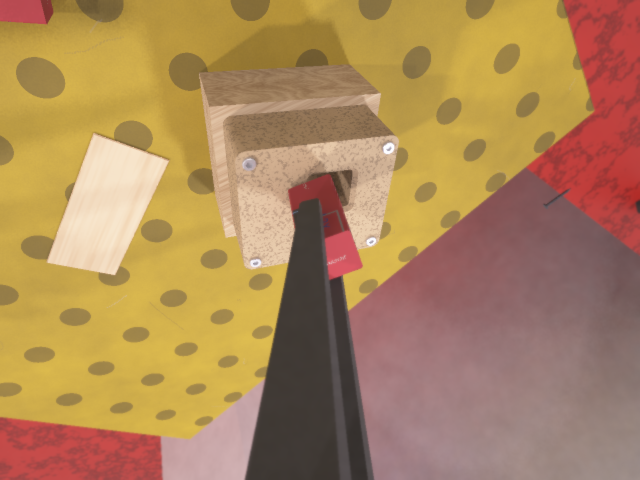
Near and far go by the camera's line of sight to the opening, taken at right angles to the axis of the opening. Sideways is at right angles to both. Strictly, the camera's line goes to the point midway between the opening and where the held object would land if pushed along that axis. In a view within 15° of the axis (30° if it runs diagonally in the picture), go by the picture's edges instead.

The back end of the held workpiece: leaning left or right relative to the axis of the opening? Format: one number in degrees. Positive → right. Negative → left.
-7
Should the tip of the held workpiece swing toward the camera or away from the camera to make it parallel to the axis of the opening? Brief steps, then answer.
If it were straight, the held workpiece would be seen about 40° from end-on
It's seen about 33° from end-on
Its back end leans 40 - 33 = 7° toward the camera, so its tip points away from the camera
Answer: toward
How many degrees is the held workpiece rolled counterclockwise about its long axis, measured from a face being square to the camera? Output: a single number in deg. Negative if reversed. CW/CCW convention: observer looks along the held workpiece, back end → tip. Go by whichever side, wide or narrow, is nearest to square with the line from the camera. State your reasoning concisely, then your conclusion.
Across its tip, its midline runs from [295, 207] to [336, 191]
Square to the camera, that would run from [294, 205] to [337, 193]
So it's rolled about 7° counterclockwise
Answer: +7
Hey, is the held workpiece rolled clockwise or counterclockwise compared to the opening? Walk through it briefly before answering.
Across its tip, its midline runs from [295, 207] to [336, 191]
Matched to the opening, that would run from [293, 200] to [337, 198]
So it's rolled about 21° counterclockwise
Answer: counterclockwise
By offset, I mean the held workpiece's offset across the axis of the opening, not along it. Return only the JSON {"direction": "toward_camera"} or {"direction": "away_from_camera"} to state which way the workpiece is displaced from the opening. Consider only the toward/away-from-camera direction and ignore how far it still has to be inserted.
{"direction": "toward_camera"}
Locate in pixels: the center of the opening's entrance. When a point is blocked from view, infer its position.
[331, 193]
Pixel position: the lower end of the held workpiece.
[315, 199]
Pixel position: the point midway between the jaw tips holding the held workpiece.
[320, 223]
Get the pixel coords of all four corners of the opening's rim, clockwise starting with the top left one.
[311, 177], [354, 171], [349, 207], [309, 214]
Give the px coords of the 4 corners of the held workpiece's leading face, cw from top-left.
[287, 189], [329, 173], [343, 208], [302, 223]
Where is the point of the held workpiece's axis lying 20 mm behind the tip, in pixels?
[322, 225]
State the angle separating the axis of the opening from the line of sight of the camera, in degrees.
41
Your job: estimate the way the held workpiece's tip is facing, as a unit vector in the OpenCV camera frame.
[-0.15, -0.61, 0.78]
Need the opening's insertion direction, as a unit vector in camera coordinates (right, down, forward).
[-0.32, -0.64, 0.70]
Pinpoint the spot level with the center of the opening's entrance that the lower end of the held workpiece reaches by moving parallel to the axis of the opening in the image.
[312, 193]
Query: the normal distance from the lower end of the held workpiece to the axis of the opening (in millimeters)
9.5
